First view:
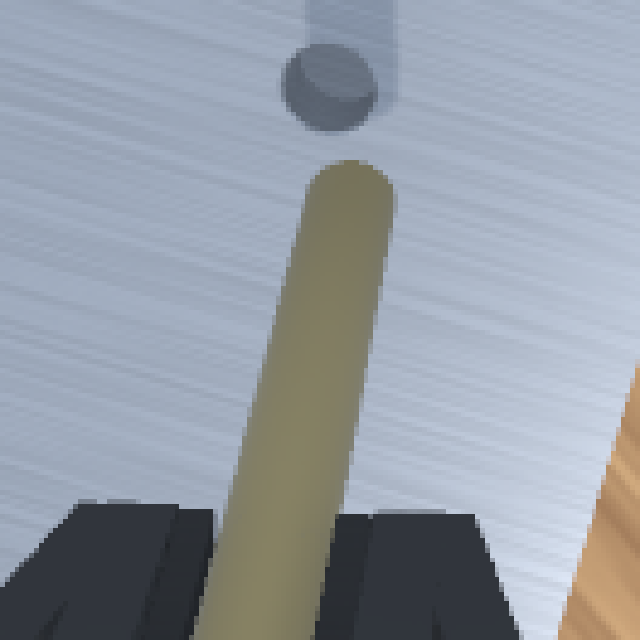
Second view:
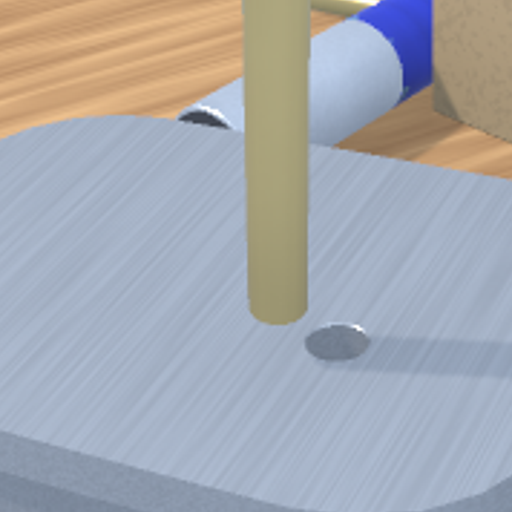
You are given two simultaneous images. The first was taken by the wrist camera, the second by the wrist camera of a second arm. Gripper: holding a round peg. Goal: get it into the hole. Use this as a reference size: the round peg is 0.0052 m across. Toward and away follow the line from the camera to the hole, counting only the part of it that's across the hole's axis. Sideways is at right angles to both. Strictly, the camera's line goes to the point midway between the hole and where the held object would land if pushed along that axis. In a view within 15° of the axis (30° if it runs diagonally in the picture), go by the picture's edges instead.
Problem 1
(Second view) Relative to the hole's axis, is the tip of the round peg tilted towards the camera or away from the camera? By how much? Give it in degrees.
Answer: 7.1 degrees away
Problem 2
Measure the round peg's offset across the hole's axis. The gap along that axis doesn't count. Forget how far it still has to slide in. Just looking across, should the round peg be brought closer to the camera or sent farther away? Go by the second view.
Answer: farther away
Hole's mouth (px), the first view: (328, 89)
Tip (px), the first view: (350, 202)
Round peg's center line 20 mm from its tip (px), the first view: (316, 360)
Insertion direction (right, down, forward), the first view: [0.12, -0.28, 0.95]
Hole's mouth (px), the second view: (337, 341)
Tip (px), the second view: (278, 305)
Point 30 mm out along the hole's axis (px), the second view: (325, 33)
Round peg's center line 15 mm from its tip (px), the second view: (276, 165)
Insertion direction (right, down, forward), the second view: [0.00, 0.84, 0.55]
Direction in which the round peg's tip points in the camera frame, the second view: [-0.06, 0.77, 0.64]
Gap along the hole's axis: 5 mm
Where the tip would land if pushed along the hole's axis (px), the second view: (281, 353)
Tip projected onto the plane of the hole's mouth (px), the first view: (367, 163)
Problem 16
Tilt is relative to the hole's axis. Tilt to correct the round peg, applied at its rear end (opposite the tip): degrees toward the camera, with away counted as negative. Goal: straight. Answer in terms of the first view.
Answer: -6.1°
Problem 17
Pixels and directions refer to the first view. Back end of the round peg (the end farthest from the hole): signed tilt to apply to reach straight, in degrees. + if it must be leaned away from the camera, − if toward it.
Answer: 6.1°
